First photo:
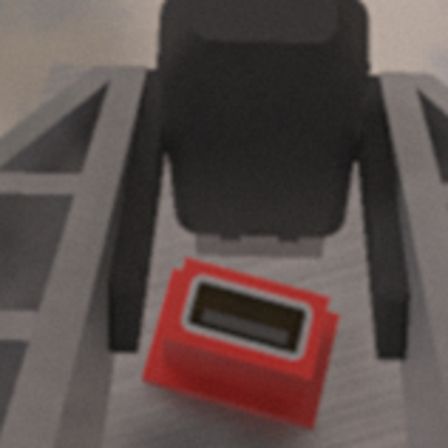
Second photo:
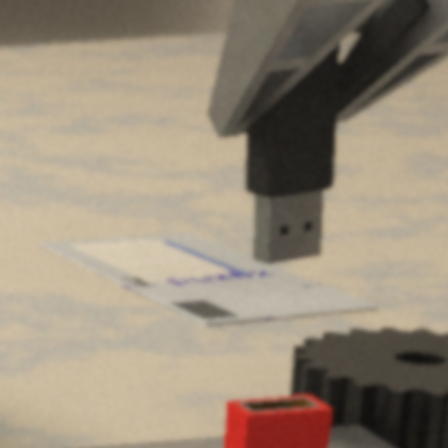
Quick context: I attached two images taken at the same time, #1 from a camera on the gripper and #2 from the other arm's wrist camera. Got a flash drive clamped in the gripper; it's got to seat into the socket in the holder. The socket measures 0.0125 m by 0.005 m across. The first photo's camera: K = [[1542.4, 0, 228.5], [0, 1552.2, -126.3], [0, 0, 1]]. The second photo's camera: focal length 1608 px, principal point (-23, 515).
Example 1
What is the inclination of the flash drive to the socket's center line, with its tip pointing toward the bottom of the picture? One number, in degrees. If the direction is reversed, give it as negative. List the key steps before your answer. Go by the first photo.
Tip at (259, 234)
30 mm back along its center line: (262, 113)
If it were straight, that would be at (280, 118)
The difference has a component of 5.0 px toward the top of the picture
At about 12.07 px/mm, that's 5.0 / 12.07 = 0.4 mm
Its rear end leans asin(0.4 / 30) = 1° that way, so its tip points toward the bottom of the picture
So: 1

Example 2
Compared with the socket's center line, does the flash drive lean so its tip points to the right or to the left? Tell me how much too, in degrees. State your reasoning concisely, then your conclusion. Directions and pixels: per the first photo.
Tip at (259, 234)
30 mm back along its center line: (262, 113)
If it were straight, that would be at (280, 118)
The difference has a component of 17.9 px to the left
At about 12.7 px/mm, that's 17.9 / 12.7 = 1.4 mm
Its rear end leans asin(1.4 / 30) = 3° that way, so its tip points to the right
So: 3 deg right

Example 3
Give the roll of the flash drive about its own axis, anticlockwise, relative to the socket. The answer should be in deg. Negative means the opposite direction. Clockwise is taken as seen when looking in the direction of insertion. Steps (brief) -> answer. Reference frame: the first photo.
Across its tip, its midline runs from (196, 232) to (322, 236)
Matched to the socket, that would run from (199, 218) to (321, 250)
So it's rolled about 13° anticlockwise
So: 13

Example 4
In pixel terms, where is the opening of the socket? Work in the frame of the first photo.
(247, 317)

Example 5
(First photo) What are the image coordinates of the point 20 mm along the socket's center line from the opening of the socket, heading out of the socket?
(256, 265)

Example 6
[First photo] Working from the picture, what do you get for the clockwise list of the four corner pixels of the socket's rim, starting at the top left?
(198, 279), (307, 310), (297, 355), (186, 324)

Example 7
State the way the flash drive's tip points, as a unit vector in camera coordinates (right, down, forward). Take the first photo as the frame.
[0.01, 0.51, 0.86]

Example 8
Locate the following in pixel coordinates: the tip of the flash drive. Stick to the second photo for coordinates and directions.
(287, 258)

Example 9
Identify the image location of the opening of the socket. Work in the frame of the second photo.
(279, 404)

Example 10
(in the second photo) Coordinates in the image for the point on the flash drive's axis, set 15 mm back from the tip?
(290, 173)

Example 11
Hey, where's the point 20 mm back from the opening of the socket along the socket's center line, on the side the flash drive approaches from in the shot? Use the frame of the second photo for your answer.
(287, 298)

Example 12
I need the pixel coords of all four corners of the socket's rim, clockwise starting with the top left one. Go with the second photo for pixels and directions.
(241, 403), (304, 398), (316, 406), (253, 411)

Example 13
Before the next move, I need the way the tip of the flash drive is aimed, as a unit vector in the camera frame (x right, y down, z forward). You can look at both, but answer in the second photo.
[0.04, 0.93, 0.37]

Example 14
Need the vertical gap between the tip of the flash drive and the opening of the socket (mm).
27.1

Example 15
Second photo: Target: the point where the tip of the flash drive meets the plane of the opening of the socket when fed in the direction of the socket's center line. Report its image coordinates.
(275, 403)

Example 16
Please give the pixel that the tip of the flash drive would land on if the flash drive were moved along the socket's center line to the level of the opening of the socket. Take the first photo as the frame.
(246, 308)

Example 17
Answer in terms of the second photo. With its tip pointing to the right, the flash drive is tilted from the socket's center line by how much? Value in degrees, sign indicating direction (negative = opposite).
3

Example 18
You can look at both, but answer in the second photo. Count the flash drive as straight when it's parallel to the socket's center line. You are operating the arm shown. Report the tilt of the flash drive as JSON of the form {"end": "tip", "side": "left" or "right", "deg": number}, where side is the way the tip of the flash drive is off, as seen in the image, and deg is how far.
{"end": "tip", "side": "right", "deg": 3}
